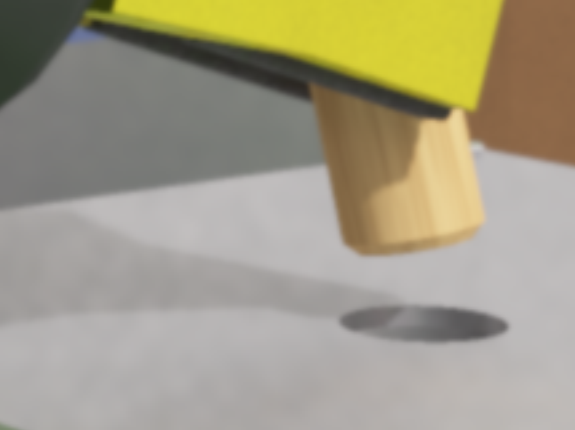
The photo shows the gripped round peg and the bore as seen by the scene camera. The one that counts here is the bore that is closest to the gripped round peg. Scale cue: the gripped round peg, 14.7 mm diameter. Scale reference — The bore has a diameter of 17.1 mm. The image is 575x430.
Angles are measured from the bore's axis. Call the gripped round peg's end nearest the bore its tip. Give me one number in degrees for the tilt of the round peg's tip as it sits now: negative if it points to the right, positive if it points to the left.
-11°
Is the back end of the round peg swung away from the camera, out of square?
Yes
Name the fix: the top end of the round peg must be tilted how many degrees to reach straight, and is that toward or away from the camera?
4 degrees toward the camera
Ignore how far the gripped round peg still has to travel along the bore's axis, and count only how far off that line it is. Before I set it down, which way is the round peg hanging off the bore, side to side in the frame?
Left
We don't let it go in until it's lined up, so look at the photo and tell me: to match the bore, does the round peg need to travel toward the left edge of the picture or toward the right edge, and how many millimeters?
Toward the right edge, 1 mm
